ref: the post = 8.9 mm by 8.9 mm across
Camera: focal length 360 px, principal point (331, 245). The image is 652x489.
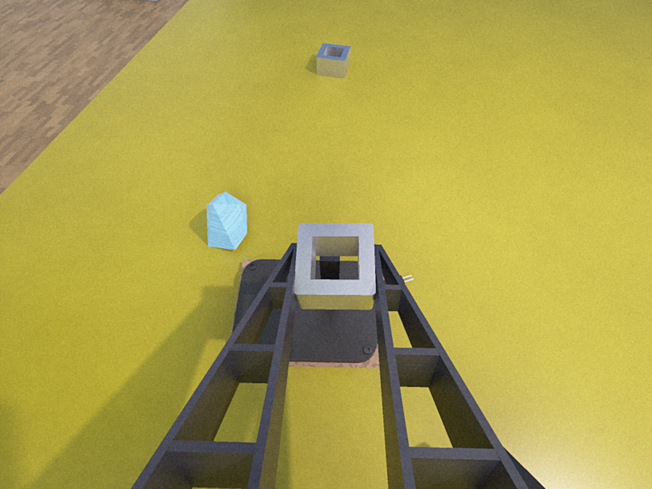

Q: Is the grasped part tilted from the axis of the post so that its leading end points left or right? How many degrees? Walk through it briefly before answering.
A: Leading end at (336, 275)
10 mm back along its center line: (335, 265)
If it were straight, that would be at (336, 263)
The difference has a component of 1.1 px left
At about 2.65 px/mm, that's 1.1 / 2.65 = 0.4 mm
Its rear end leans asin(0.4 / 10) = 2° that way, so its leading end points right
Answer: Right, 2°
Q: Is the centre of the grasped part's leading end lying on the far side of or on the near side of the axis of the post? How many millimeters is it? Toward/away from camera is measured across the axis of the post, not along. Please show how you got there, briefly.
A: Leading end at (336, 275), post at (330, 252)
Gap along the axis ≈ 8.2 mm
Pushed straight on, it lands at (336, 284)
Its miss has a component of 31.7 px to the near side
Scale that way ≈ 2.06 px/mm
Offset = 31.7 / 2.06 = 15.4 mm
Answer: Near side, 15.4 mm
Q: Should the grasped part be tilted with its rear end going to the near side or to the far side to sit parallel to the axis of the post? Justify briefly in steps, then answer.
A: Leading end at (336, 275)
10 mm back along its center line: (335, 265)
If it were straight, that would be at (336, 263)
The difference has a component of 1.6 px to the near side
At about 2.35 px/mm, that's 1.6 / 2.35 = 0.7 mm
Its rear end leans asin(0.7 / 10) = 4° that way, so its leading end points to the far side
Answer: Far side
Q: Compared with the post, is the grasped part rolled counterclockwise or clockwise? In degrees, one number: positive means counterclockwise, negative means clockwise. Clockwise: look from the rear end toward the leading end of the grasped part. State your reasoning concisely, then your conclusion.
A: Across its leading end, its midline runs from (301, 275) to (371, 275)
Matched to the post, that would run from (301, 275) to (371, 275)
So it's rolled about 0°
Answer: 0
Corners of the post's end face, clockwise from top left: (320, 243), (340, 243), (339, 261), (319, 261)
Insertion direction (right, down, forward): [0.00, 0.51, 0.86]
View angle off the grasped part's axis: 22°
